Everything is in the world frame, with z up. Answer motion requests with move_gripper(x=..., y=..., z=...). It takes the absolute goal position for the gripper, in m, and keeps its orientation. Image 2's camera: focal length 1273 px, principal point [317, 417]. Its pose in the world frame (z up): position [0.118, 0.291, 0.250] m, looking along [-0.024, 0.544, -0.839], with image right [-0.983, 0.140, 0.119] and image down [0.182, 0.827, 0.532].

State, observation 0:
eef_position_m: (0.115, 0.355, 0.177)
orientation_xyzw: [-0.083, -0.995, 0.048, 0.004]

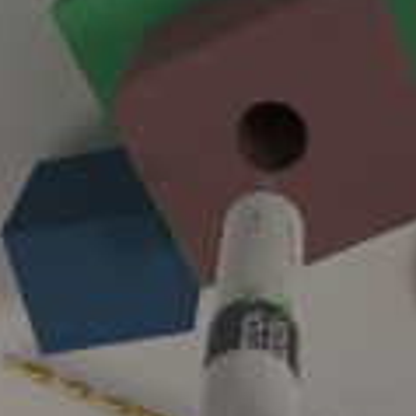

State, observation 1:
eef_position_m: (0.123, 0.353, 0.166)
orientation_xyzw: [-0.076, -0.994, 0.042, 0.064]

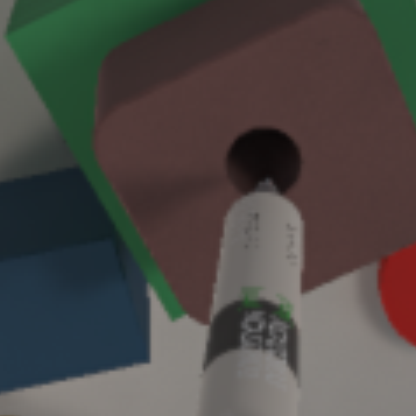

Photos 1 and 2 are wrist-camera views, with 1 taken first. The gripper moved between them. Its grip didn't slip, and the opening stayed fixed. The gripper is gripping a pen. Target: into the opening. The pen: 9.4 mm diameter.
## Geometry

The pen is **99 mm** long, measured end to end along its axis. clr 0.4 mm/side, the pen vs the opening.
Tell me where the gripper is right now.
(0.123, 0.353, 0.166)
